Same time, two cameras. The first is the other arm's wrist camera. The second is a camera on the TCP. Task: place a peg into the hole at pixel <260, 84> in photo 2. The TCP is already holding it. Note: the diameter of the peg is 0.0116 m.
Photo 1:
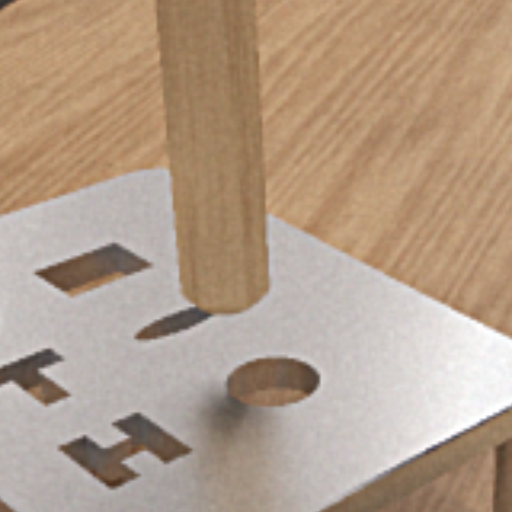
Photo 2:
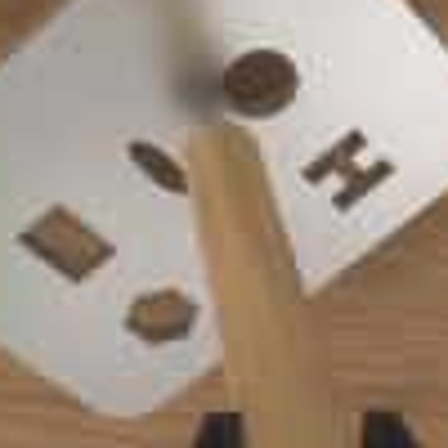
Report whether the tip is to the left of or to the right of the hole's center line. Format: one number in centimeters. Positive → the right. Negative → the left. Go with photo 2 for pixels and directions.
-0.89
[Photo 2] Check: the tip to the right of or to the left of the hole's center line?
Left
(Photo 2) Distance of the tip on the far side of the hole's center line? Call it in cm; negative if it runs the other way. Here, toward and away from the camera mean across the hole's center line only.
0.39
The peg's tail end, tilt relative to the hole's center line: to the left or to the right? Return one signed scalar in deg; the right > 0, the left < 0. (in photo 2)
0
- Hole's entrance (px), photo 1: [273, 381]
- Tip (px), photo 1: [226, 301]
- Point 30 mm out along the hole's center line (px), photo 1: [259, 167]
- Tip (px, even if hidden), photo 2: [218, 148]
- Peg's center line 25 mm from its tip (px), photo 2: [244, 246]
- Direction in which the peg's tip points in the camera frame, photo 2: [-0.14, -0.46, 0.87]
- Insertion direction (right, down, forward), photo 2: [-0.14, -0.48, 0.87]
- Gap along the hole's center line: 0.78 cm
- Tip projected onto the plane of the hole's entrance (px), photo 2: [211, 122]
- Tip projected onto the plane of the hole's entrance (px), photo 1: [230, 351]
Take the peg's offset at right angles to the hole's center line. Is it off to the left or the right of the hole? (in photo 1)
left
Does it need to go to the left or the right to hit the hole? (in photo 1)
right
